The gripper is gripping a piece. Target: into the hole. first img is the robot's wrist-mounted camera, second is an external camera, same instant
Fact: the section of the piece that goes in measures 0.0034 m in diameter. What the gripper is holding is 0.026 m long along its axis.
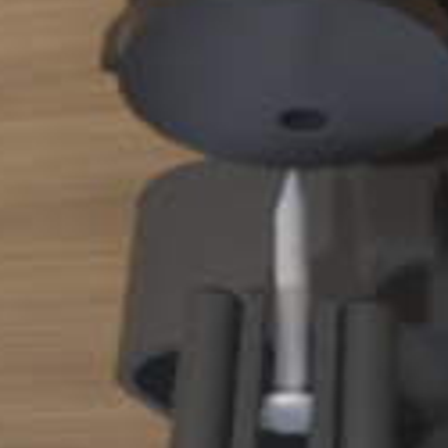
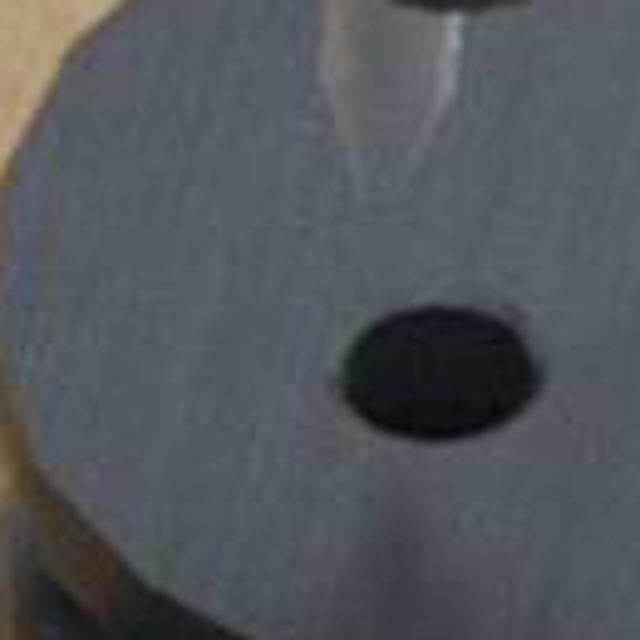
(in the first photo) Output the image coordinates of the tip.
[293, 170]
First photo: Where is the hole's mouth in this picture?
[303, 123]
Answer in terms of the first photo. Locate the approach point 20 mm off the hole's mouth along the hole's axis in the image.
[295, 303]
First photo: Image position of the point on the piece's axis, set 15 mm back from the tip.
[293, 304]
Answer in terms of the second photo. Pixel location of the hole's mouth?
[437, 364]
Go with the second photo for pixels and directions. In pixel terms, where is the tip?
[377, 215]
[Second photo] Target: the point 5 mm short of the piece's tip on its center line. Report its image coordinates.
[387, 76]
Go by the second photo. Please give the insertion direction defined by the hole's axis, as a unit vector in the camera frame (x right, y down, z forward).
[-0.02, 0.66, 0.75]
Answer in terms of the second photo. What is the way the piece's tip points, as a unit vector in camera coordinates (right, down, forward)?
[-0.11, 0.65, 0.75]
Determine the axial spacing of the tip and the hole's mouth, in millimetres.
5 mm
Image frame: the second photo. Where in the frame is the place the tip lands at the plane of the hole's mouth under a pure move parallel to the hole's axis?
[384, 353]
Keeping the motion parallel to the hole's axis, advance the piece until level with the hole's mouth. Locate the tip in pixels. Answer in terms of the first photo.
[295, 128]
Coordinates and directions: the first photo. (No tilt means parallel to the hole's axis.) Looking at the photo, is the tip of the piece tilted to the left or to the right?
To the left.
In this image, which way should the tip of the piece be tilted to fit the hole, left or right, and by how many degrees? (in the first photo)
Right, 2 degrees
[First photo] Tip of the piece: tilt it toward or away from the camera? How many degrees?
Toward, 4°
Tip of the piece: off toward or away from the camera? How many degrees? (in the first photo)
Away, 4°
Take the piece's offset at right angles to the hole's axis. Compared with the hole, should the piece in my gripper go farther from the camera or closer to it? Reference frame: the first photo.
It should go closer to the camera.
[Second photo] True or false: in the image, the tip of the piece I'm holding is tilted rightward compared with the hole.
False
